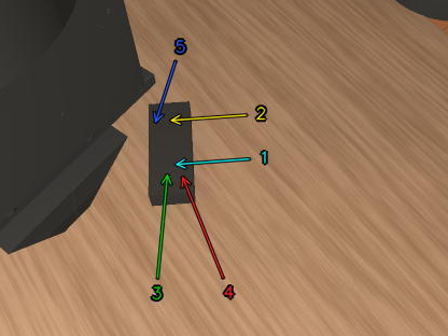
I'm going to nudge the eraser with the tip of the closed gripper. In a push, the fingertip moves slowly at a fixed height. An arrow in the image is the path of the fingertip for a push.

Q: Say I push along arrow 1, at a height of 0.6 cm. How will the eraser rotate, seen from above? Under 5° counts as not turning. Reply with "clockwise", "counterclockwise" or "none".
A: clockwise

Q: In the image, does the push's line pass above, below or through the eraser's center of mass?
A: Below it

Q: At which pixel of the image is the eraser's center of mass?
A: [171, 151]

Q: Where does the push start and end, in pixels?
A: From [249, 159] to [176, 164]
